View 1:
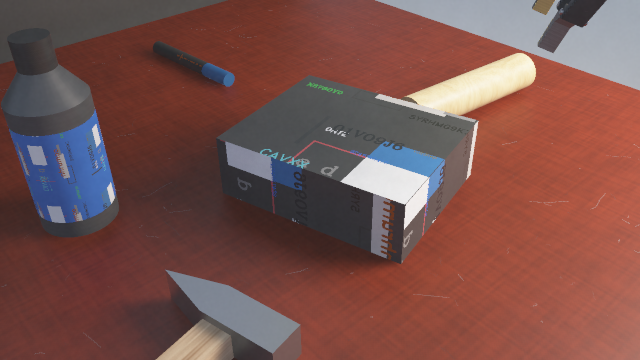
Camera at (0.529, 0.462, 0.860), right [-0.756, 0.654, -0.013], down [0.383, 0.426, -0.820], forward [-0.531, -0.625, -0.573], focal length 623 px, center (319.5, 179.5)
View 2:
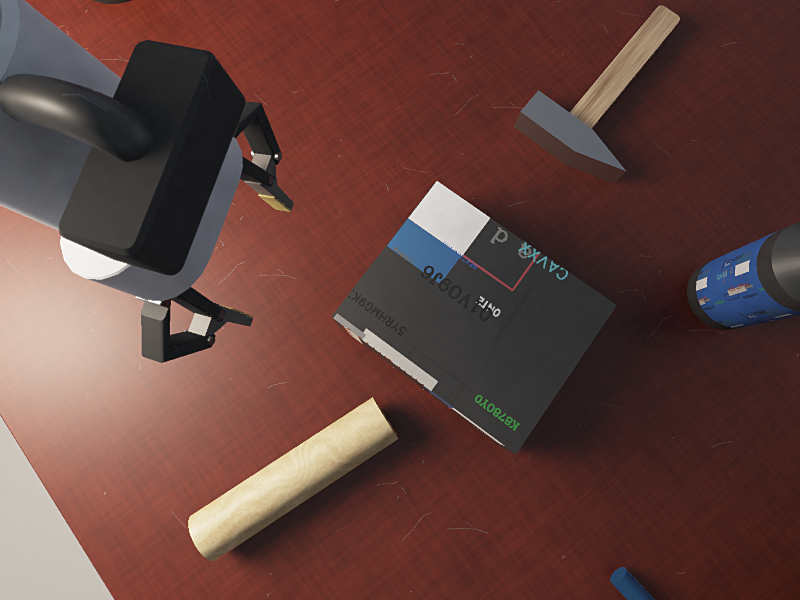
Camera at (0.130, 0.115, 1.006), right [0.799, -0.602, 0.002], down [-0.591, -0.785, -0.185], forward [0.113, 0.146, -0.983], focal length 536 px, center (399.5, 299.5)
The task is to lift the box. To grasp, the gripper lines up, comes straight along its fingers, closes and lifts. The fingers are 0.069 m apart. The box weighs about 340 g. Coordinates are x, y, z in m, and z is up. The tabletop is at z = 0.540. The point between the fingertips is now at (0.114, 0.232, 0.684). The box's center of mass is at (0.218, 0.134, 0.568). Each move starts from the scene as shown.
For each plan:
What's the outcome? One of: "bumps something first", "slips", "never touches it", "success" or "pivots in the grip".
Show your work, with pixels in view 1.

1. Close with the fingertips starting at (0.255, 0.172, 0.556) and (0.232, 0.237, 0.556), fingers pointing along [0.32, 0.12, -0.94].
Open fingertips: (346, 206) and (427, 232)
Their height above the table: 0.016 m
Way in: a finger hits the box at (352, 149).
Answer: bumps something first

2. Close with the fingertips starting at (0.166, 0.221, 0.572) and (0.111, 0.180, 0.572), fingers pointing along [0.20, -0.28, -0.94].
Open fingertips: (467, 173) and (470, 130)
Their height above the table: 0.032 m
Way in: clear.
The fingers overlap it by 0.024 m from their tips.
They meet a corner or a slope.
That's too steep for friction to hold.
Answer: slips
